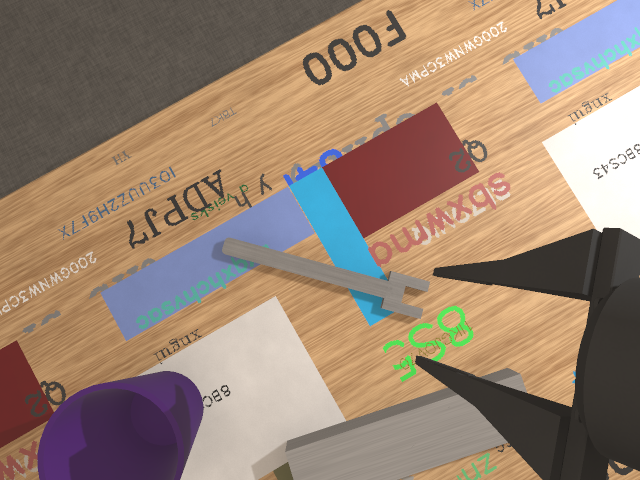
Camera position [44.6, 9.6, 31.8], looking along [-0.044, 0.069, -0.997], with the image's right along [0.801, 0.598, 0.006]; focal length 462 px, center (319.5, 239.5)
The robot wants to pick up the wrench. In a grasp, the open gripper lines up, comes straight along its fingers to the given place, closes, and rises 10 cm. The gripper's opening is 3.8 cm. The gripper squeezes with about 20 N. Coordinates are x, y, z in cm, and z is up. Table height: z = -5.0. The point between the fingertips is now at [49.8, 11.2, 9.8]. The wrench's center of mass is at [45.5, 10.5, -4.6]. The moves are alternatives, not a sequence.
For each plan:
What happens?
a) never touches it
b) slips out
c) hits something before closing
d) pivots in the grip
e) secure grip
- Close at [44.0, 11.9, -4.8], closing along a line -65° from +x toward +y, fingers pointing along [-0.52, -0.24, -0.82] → c
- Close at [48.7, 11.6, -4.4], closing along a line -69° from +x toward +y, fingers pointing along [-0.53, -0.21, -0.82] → e
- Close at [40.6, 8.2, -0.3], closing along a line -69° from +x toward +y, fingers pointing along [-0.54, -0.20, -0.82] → a
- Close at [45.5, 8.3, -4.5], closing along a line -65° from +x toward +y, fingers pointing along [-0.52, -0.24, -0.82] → c
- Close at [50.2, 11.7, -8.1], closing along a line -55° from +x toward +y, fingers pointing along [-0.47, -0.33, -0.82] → c
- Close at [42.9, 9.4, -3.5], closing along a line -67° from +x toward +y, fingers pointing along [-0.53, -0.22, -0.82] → a
